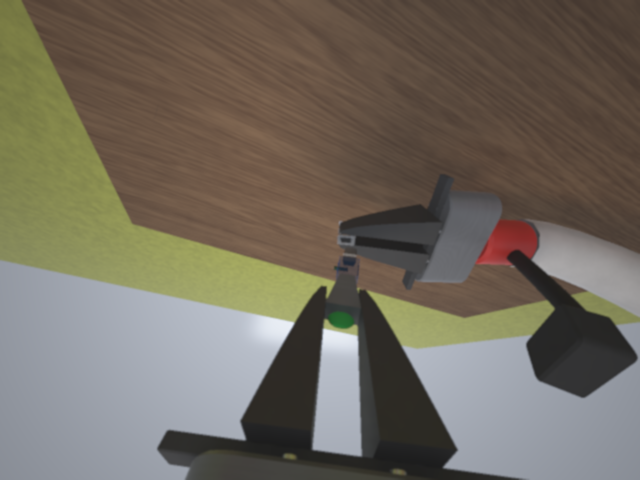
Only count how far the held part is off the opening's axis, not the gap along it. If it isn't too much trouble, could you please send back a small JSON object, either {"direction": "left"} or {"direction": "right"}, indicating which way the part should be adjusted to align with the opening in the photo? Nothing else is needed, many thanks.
{"direction": "left"}
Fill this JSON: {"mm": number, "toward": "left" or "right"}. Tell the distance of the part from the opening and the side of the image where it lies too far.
{"mm": 4.8, "toward": "right"}
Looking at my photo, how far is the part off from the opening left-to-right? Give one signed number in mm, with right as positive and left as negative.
+4.8 mm
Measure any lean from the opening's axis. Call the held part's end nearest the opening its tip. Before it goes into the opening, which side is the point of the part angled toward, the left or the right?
It's angled toward the right.
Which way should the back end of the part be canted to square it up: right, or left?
It should be canted right.
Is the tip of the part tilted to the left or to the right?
The tip is tilted to the right.
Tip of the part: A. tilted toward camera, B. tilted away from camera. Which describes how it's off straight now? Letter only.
A
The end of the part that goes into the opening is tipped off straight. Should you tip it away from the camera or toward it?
away
